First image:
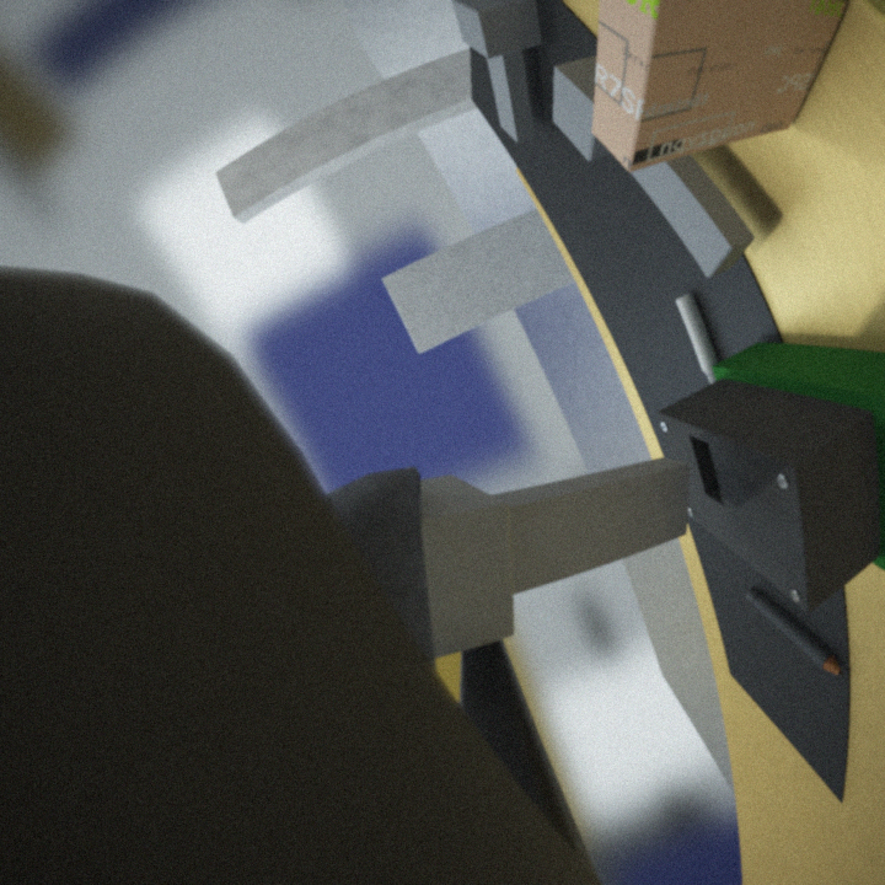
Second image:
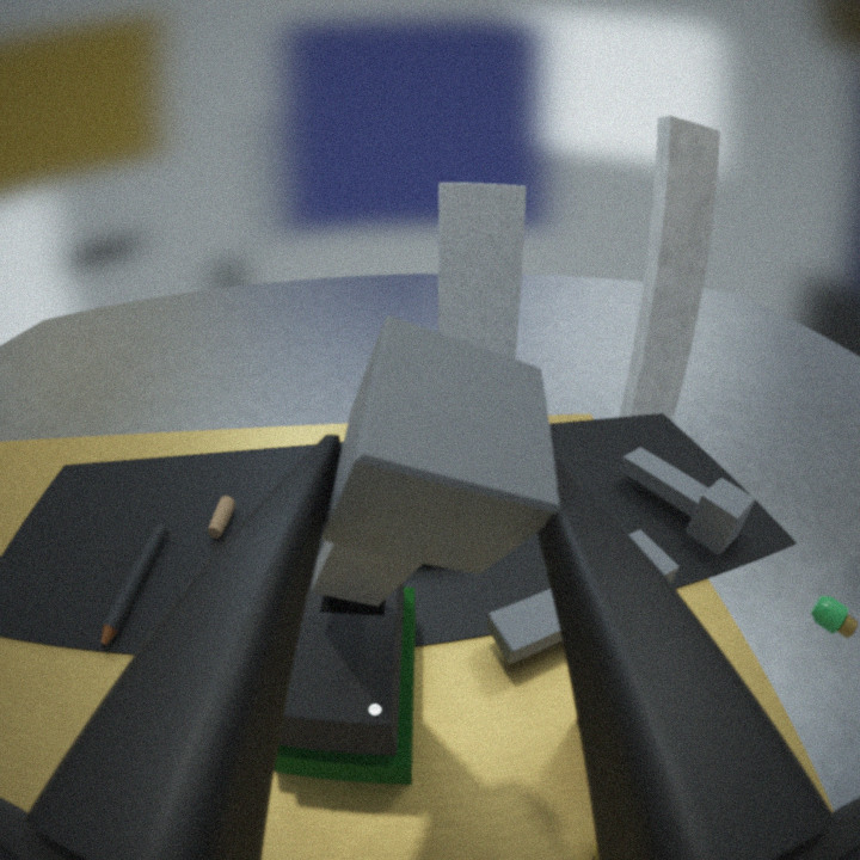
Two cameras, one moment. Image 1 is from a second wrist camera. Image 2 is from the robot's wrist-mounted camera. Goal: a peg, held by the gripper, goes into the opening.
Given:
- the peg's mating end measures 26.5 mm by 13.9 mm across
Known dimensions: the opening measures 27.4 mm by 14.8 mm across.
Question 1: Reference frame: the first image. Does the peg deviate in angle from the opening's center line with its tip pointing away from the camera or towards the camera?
Away
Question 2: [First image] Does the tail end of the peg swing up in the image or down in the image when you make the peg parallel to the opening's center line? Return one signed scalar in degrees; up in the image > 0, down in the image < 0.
-8
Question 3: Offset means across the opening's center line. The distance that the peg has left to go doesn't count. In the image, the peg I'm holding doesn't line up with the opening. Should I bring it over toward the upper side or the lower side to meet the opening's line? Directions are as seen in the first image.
upper
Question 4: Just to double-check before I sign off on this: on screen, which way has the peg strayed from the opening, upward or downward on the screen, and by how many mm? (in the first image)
Downward, 2.4 mm
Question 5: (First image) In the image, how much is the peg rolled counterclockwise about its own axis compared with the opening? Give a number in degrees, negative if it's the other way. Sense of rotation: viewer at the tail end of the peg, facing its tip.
0
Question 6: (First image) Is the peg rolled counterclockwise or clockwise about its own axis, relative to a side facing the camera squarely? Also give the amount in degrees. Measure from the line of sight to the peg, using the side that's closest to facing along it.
24° clockwise
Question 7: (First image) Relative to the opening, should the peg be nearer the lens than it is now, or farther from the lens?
Farther
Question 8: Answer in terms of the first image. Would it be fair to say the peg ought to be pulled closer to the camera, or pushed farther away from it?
pushed
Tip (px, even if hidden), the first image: [676, 495]
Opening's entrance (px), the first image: [707, 470]
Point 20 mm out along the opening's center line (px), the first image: [664, 494]
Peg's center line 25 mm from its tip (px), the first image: [627, 510]
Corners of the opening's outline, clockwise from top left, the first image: [688, 434], [708, 443], [724, 506], [705, 494]
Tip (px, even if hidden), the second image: [346, 583]
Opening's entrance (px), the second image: [353, 600]
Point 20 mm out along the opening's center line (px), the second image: [347, 570]
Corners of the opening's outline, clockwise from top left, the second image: [325, 586], [386, 588], [384, 615], [319, 612]
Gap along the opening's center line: 17.3 mm
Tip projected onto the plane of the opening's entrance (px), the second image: [352, 609]
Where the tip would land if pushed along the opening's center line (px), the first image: [713, 474]
